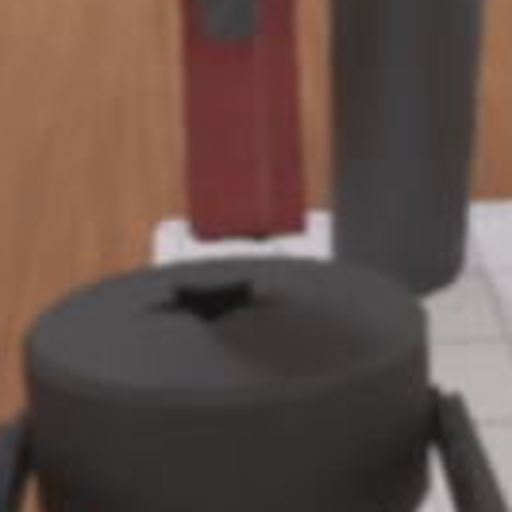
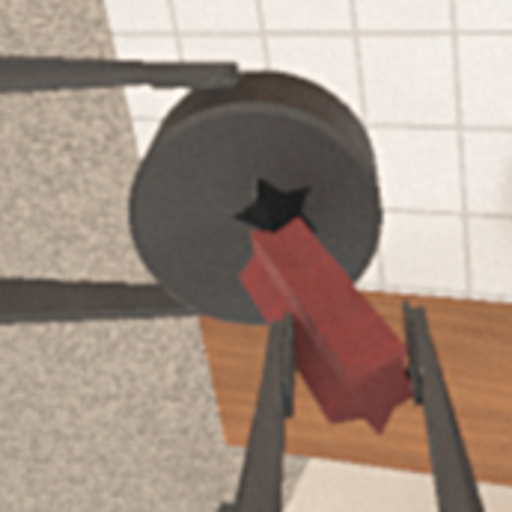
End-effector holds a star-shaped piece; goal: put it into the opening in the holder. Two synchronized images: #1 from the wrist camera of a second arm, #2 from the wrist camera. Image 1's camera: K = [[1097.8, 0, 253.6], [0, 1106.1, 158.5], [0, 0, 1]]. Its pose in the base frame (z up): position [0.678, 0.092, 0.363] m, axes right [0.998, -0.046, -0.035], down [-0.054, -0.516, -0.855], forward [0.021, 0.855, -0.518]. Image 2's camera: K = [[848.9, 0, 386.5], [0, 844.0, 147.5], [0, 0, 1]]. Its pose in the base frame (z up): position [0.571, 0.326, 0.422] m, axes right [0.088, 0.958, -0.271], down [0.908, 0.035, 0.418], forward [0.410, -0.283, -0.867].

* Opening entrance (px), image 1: (212, 299)
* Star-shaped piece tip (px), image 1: (243, 238)
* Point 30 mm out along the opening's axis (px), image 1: (200, 122)
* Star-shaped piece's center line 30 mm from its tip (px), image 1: (236, 62)
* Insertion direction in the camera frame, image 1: [0.06, 0.98, 0.20]
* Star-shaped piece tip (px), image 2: (277, 254)
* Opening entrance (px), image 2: (277, 214)
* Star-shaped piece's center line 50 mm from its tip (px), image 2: (359, 366)
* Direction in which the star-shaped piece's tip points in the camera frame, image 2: [-0.43, -0.35, 0.83]
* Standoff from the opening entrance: 10.2 mm
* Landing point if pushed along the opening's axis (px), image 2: (279, 234)
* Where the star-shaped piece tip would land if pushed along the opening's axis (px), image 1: (246, 297)
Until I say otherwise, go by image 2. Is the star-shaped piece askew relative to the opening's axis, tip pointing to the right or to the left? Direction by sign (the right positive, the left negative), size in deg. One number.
-21.6
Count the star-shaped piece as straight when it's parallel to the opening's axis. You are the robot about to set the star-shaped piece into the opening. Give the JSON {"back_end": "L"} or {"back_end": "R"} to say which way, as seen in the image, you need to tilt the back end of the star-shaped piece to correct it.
{"back_end": "L"}
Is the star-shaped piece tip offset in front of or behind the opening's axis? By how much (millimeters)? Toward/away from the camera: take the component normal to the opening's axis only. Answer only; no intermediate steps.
Behind, 5.7 mm
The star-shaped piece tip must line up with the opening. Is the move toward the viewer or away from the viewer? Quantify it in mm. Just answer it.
Toward, 5.7 mm
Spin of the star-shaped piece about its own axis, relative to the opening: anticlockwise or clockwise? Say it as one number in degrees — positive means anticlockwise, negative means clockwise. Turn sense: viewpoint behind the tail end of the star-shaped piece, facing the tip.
+16.1
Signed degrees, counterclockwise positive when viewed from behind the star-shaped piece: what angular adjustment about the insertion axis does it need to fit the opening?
-16.1
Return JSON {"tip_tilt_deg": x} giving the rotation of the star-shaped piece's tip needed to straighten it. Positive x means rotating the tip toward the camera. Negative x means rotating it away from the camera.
{"tip_tilt_deg": 3.9}
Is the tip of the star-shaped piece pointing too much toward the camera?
No
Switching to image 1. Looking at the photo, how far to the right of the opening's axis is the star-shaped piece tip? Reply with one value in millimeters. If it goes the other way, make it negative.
+5.8
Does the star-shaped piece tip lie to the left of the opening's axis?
No
